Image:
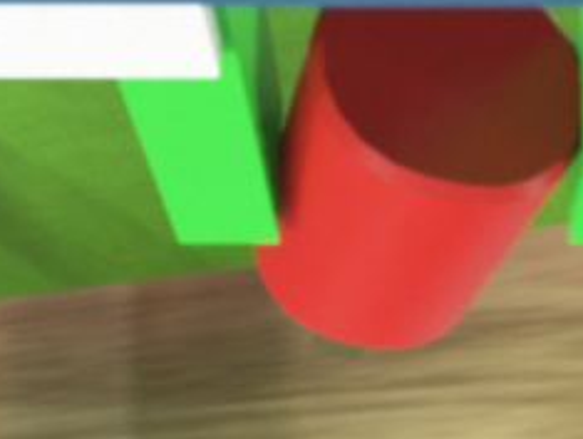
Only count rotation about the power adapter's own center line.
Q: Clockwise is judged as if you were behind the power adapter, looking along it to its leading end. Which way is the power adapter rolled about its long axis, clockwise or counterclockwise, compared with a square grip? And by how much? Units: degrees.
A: clockwise, 5°
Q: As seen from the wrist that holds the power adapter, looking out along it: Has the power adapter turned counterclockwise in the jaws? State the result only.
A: no
